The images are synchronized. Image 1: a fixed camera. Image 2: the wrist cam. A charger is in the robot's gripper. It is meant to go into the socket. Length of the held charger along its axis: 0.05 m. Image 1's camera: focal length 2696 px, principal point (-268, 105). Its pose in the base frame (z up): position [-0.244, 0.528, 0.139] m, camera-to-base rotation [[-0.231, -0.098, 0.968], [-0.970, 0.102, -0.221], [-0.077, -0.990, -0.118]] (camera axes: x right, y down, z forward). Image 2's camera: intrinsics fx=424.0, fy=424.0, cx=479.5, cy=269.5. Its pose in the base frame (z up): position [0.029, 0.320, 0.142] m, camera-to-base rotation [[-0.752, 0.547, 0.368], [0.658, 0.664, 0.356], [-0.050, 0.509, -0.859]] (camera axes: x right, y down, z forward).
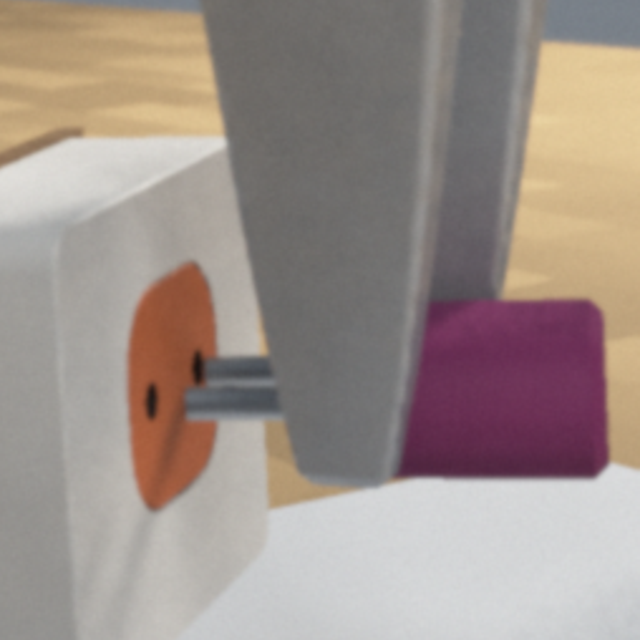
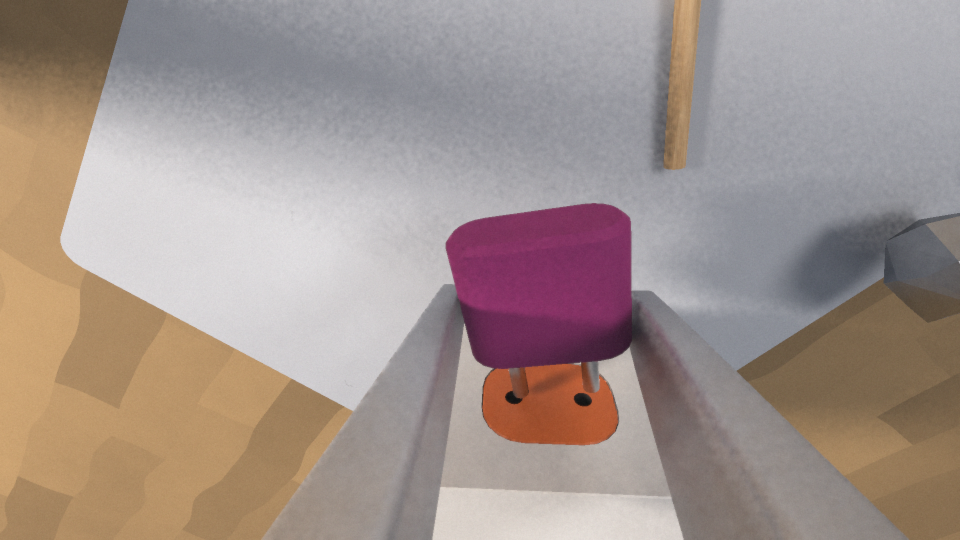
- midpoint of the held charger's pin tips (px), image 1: (194, 387)
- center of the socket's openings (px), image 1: (175, 384)
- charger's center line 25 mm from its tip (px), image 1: (394, 386)
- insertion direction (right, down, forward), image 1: [-0.89, 0.01, 0.46]
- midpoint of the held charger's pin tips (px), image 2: (555, 390)
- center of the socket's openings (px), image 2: (548, 398)
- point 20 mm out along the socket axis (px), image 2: (554, 342)
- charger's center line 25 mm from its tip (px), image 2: (546, 318)
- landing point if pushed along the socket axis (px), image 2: (554, 398)
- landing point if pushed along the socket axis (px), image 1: (170, 386)
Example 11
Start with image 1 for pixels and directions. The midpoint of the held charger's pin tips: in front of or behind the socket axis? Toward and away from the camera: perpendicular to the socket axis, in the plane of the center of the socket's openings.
in front
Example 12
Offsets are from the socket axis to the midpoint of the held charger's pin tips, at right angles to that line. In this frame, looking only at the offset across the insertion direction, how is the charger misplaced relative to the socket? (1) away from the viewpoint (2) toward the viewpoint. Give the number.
2
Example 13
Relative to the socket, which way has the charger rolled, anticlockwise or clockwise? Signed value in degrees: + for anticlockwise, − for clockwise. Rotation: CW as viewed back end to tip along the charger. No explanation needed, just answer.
-1
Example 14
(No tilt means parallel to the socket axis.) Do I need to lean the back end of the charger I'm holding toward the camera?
Yes.
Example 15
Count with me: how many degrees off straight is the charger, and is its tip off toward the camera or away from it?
10 degrees, toward the camera.
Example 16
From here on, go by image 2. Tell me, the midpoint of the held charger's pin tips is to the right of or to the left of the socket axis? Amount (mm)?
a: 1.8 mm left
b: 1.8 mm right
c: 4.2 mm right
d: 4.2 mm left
b
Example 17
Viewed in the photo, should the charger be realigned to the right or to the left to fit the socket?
Left
